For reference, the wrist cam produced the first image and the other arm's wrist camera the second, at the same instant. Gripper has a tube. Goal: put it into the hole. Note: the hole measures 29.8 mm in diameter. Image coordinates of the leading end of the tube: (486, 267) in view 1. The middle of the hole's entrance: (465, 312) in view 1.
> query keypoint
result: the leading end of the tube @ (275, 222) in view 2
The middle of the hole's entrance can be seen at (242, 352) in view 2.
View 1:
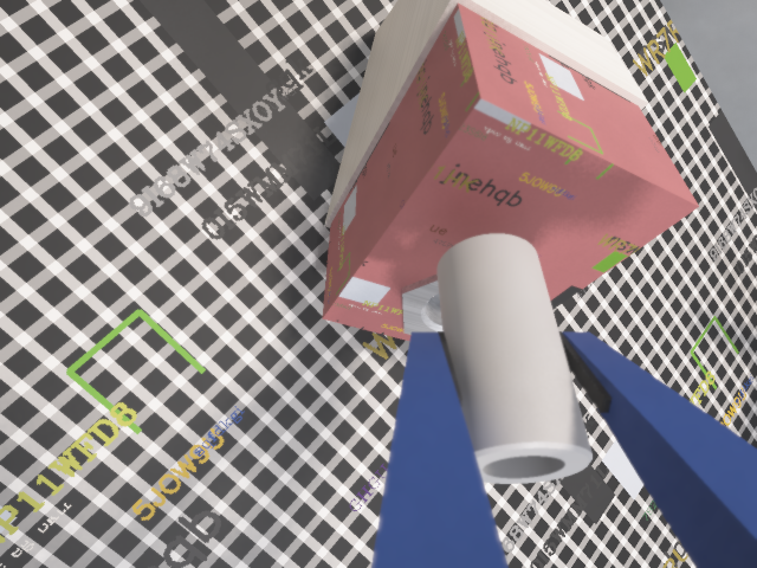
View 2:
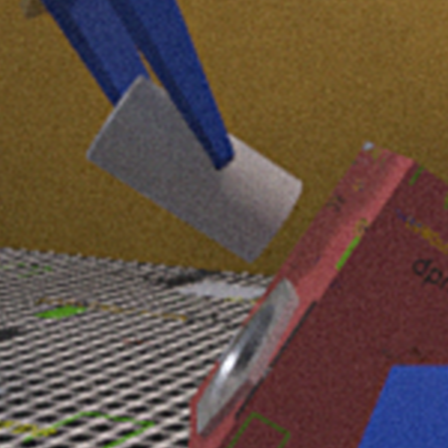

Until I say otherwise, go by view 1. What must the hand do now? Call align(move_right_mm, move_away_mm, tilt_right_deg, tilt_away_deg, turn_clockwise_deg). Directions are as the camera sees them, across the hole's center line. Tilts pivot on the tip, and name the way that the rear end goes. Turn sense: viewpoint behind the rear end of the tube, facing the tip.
align(-9.2, 39.6, 0, 0, 0)
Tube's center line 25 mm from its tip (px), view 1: (500, 341)
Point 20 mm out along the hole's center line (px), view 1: (471, 359)
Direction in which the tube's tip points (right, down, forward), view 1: [0.00, -0.80, 0.60]
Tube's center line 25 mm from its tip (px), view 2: (205, 177)
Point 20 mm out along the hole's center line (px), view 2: (184, 317)
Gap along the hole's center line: 11 mm
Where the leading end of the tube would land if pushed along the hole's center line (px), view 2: (304, 242)
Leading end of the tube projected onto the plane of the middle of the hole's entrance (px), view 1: (481, 240)
